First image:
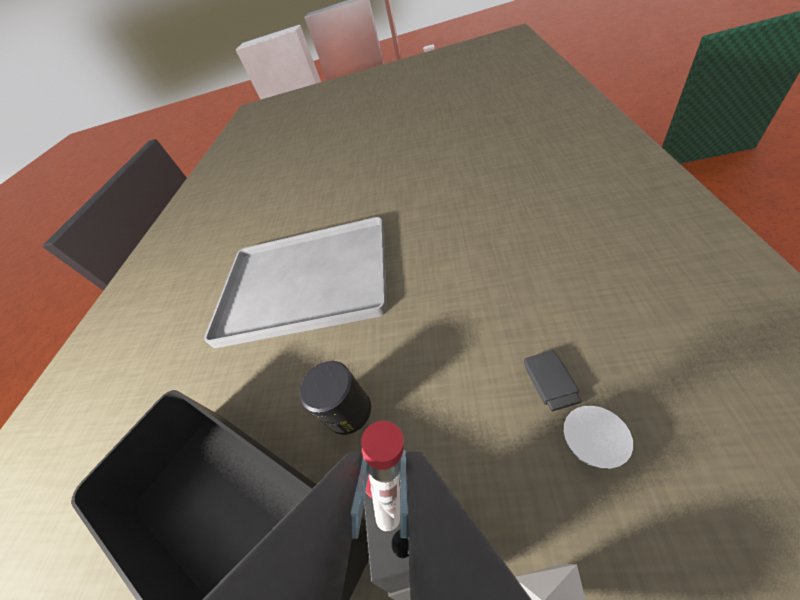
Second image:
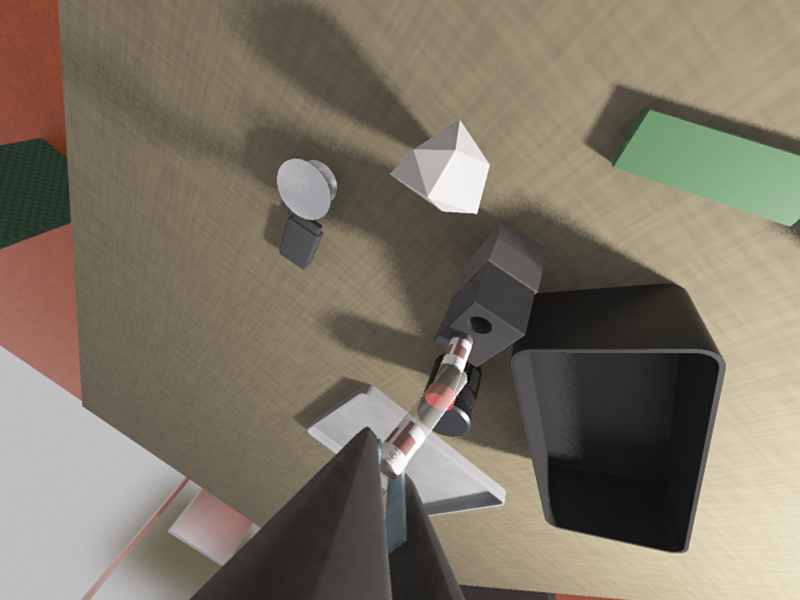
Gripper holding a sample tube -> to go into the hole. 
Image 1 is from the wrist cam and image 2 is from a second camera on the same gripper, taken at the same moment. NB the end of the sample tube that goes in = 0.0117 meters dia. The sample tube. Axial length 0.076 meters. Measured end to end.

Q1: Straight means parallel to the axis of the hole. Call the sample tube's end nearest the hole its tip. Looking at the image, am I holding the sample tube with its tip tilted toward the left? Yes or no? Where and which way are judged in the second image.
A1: No
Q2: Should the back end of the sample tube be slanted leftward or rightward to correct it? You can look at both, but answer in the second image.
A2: It should be slanted rightward.
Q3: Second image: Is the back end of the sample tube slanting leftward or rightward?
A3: It slants leftward.
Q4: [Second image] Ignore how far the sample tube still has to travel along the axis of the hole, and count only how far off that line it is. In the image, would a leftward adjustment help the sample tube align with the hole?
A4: No
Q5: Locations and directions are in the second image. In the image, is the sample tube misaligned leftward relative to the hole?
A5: Yes
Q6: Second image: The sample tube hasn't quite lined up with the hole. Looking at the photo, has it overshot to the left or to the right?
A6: It has overshot to the left.
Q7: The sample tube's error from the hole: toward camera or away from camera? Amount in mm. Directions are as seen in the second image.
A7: Away from camera, 2 mm.
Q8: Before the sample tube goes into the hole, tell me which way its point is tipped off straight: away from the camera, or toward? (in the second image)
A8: Away
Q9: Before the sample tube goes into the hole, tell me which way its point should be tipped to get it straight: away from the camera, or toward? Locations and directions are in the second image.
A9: Toward
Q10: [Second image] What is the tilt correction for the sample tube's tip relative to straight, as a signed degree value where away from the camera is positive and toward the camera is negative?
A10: -7.1°
